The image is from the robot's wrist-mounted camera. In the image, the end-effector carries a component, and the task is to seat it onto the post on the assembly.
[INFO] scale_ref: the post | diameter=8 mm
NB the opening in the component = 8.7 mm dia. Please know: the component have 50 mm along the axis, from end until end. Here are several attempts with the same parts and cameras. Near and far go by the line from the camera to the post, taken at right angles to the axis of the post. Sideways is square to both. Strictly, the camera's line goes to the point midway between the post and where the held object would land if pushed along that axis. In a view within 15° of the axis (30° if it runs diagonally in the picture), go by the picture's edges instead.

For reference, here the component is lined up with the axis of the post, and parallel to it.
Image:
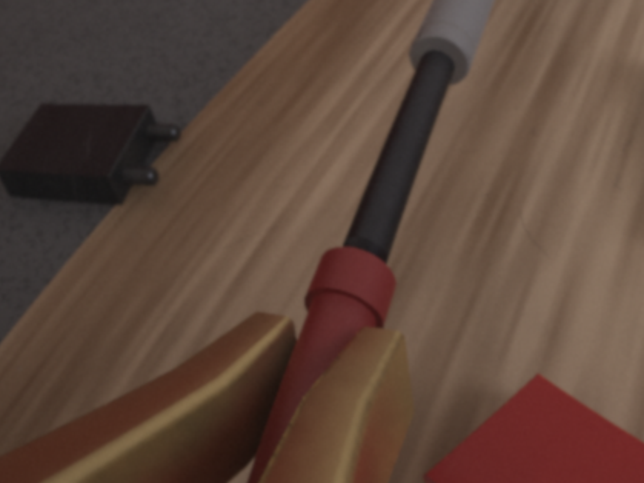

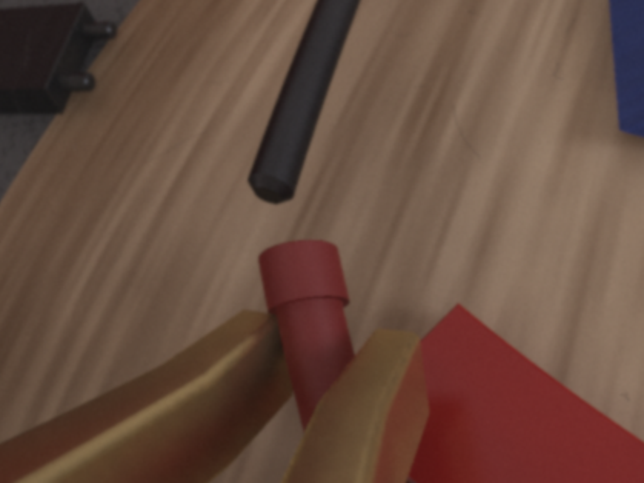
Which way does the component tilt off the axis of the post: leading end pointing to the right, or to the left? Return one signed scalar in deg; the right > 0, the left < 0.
-25

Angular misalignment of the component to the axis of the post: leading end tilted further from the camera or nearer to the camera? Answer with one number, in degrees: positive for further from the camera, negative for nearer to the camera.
-3

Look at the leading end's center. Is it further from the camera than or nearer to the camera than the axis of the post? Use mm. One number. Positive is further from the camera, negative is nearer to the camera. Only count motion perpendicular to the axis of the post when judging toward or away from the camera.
2

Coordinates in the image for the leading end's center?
(297, 253)

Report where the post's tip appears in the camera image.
(268, 195)

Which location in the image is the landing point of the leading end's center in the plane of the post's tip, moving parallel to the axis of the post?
(308, 216)

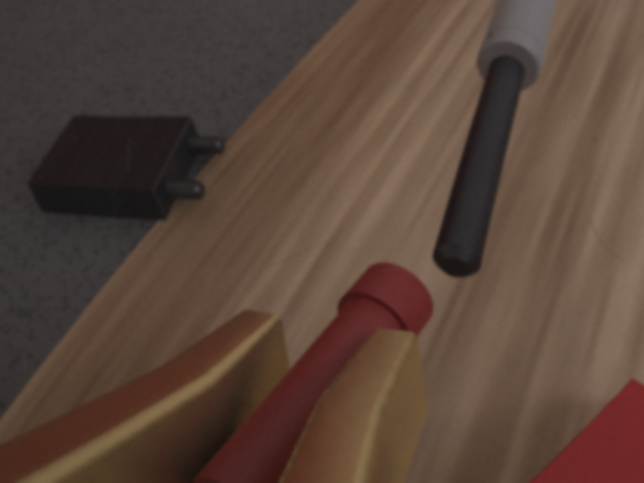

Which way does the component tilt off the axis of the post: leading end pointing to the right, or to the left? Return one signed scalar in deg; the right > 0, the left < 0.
15

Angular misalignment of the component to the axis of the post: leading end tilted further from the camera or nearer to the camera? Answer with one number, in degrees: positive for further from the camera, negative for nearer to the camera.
7

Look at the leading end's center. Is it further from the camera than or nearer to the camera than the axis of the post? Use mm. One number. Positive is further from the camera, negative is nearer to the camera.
9

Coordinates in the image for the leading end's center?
(398, 294)

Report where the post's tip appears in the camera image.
(454, 267)

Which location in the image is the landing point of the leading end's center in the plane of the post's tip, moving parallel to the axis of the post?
(401, 285)

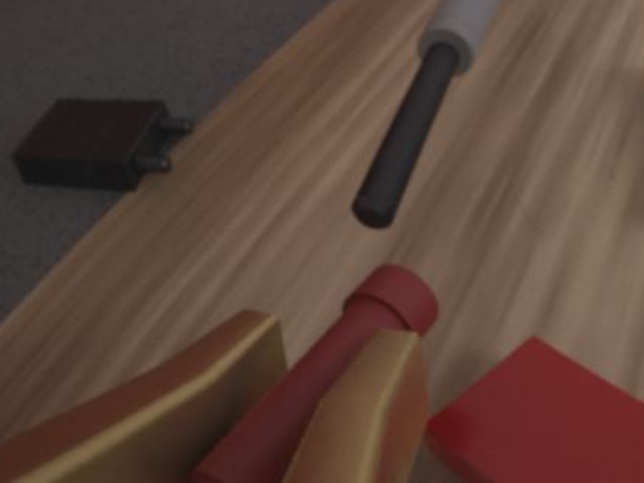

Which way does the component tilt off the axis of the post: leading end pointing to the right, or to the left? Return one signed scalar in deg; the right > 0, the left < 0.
16

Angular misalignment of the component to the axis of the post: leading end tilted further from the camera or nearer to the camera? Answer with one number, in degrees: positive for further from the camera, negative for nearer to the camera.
4

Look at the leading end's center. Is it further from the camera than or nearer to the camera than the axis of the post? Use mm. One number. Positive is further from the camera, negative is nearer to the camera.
0

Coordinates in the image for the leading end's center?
(404, 296)

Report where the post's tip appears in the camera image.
(369, 218)

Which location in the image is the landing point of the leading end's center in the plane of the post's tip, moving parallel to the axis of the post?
(422, 242)

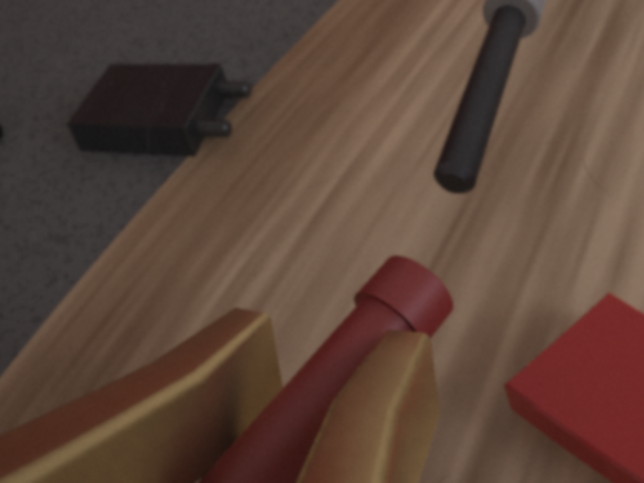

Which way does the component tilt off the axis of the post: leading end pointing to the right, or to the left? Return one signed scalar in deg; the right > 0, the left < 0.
20

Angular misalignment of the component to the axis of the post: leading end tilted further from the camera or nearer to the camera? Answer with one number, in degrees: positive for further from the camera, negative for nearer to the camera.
-9

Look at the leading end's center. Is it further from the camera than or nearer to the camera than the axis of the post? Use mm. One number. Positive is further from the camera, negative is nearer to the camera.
0

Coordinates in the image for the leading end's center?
(420, 284)

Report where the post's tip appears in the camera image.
(452, 183)

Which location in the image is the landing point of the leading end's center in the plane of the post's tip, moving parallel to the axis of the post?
(452, 183)

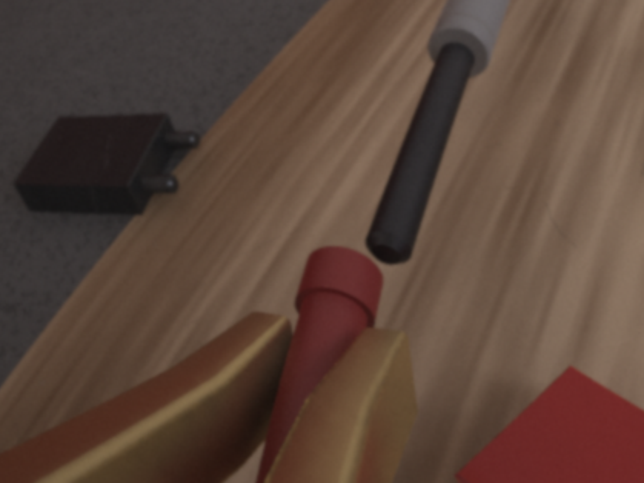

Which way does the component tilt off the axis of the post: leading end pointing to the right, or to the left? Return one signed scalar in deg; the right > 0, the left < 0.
-4

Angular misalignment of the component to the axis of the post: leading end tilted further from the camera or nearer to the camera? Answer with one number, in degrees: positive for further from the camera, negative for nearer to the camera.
2

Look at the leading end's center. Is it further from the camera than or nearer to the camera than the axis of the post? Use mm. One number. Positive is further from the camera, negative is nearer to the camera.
6

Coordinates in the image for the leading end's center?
(345, 271)

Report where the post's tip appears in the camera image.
(385, 254)

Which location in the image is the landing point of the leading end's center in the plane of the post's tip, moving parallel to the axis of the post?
(348, 261)

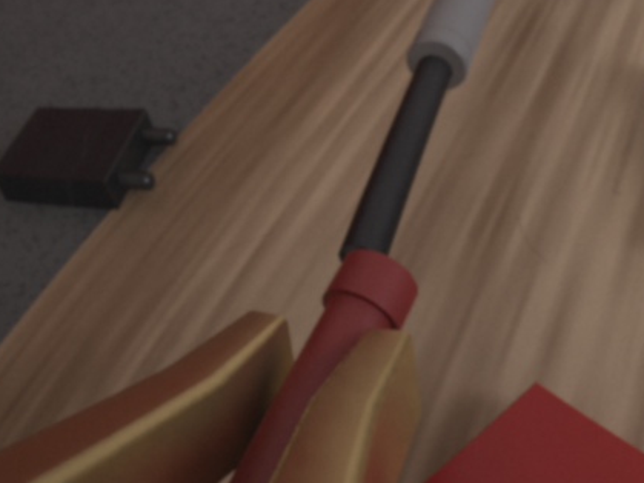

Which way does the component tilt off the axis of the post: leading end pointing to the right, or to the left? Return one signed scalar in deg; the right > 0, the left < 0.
8

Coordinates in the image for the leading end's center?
(381, 276)

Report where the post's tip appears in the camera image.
(358, 268)

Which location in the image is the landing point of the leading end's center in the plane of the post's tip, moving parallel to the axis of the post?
(383, 271)

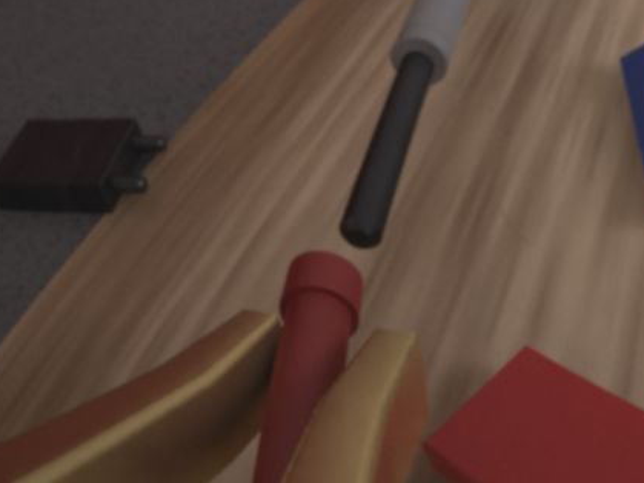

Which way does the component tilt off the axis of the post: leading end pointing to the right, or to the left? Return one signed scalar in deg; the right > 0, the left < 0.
-5

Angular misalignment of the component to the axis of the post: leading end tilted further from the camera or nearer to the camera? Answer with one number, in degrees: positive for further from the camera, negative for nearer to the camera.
9

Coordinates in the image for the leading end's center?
(325, 279)

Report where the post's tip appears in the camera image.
(358, 239)

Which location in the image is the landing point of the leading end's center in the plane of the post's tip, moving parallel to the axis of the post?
(339, 238)
